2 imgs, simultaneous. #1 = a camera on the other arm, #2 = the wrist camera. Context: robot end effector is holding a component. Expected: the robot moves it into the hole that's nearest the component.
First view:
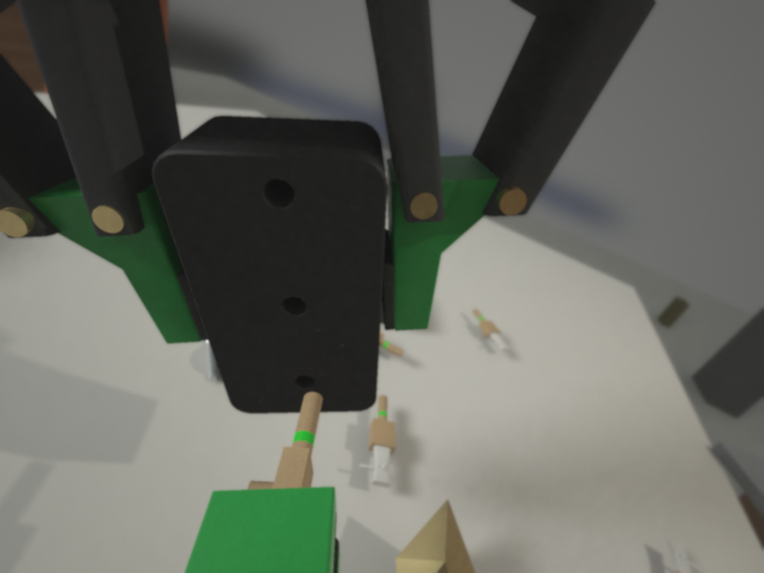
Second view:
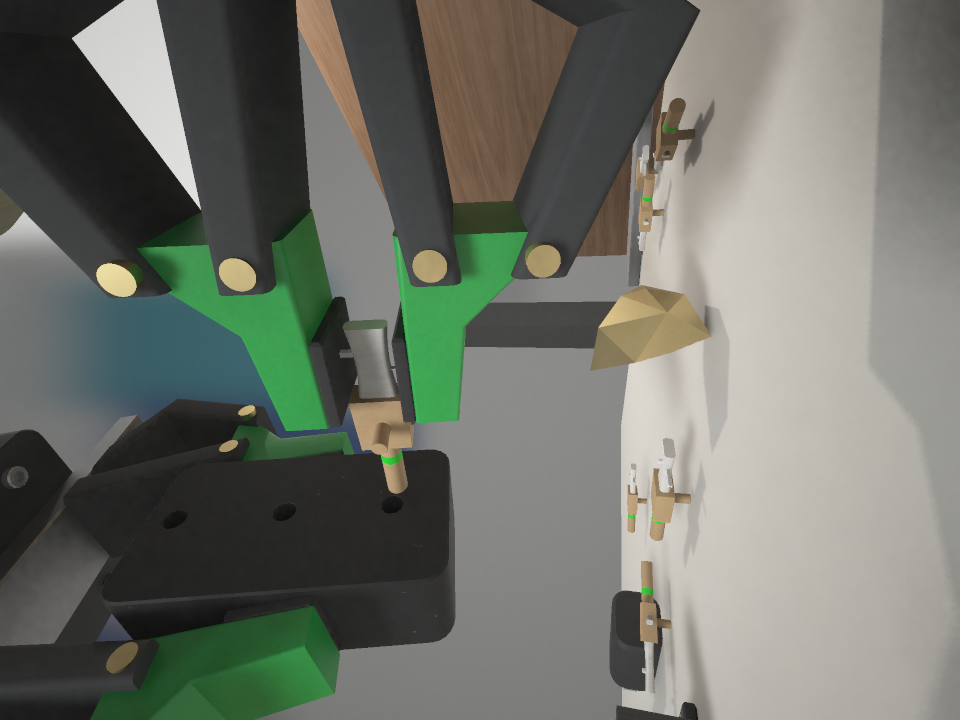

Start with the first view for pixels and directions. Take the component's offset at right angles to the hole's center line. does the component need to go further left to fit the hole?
yes
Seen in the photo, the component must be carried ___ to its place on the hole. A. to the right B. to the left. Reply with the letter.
B
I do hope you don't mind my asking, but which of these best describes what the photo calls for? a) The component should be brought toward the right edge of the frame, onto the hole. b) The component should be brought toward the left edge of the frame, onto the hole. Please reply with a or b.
b
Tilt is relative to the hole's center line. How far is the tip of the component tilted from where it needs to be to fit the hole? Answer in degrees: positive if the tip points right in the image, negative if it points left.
+5°
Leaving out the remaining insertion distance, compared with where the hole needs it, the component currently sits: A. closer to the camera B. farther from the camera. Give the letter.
B
